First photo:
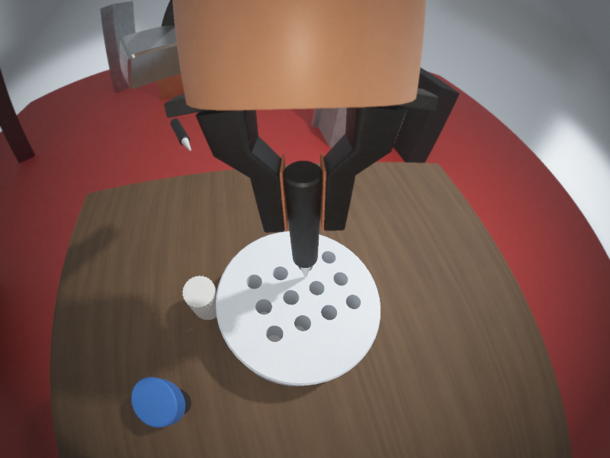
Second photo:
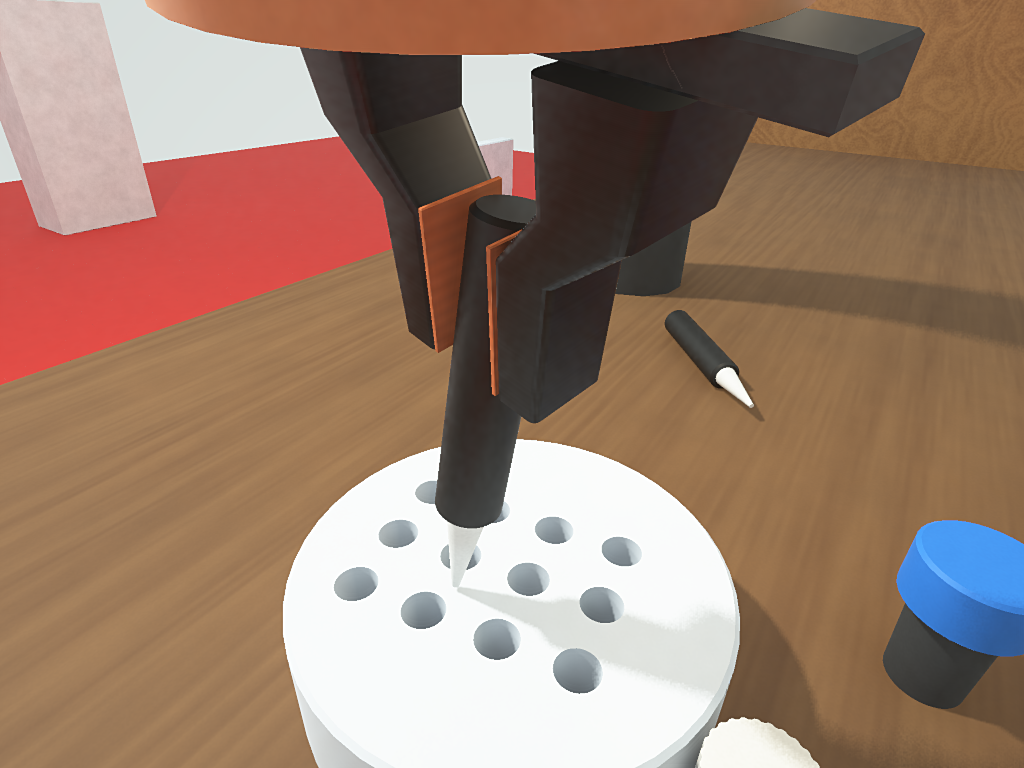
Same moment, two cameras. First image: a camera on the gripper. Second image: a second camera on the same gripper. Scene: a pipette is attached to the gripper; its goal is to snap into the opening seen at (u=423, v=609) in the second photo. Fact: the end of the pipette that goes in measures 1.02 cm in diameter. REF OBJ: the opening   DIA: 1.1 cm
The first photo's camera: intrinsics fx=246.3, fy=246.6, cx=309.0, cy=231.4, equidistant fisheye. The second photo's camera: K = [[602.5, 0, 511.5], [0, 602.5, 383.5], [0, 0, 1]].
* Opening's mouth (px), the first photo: (305, 265)
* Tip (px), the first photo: (305, 276)
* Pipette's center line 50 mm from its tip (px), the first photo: (304, 237)
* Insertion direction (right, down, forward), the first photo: [-0.14, 0.59, 0.79]
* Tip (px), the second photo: (455, 584)
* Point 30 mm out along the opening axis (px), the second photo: (417, 515)
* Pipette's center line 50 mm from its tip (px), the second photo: (480, 429)
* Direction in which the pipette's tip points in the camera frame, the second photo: [-0.15, 0.82, 0.56]
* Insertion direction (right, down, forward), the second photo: [-0.03, 0.87, 0.50]
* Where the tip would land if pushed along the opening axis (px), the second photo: (455, 588)
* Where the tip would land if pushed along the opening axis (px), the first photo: (305, 277)
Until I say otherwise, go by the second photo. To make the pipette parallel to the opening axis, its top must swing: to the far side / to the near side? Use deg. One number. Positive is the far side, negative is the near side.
5
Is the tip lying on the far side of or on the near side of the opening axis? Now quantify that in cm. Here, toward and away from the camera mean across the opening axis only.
Far side, 0.56 cm
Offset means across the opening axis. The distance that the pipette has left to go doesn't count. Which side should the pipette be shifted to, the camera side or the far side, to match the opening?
The camera side, 5.6 mm.
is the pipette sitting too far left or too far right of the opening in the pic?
too far right
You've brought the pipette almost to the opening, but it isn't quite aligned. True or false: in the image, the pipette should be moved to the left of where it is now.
True
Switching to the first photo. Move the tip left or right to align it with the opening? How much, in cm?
Left, 0.24 cm
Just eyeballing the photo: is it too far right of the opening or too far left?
It's too far right.
